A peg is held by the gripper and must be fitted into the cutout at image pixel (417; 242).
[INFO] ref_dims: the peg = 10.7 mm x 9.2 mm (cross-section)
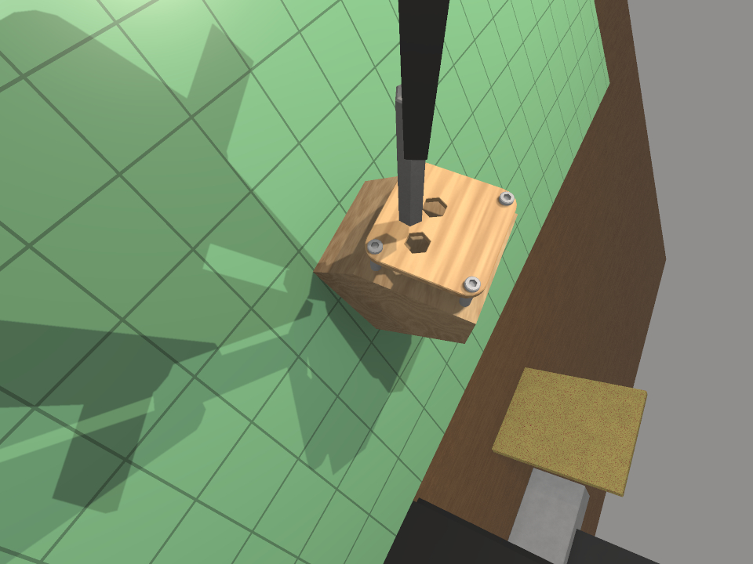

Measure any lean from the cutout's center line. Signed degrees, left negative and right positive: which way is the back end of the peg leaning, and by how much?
-2°
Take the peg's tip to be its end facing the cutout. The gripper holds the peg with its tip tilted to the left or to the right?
The tip is tilted to the right.
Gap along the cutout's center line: 10.0 mm
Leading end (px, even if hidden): (410, 215)
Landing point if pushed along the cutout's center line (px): (409, 228)
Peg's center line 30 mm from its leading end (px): (411, 169)
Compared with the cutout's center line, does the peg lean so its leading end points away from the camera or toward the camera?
Away
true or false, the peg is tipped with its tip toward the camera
false
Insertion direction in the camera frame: [0.02, 0.42, 0.91]
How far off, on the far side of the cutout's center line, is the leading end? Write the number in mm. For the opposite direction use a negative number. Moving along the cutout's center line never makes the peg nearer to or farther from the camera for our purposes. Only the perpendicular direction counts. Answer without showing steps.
6.3
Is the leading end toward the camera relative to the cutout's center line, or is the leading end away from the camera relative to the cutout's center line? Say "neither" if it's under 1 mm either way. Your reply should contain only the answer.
Away
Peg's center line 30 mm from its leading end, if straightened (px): (415, 167)
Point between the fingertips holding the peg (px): (416, 137)
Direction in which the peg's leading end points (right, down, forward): [0.06, 0.40, 0.92]
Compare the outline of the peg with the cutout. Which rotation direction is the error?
Counterclockwise
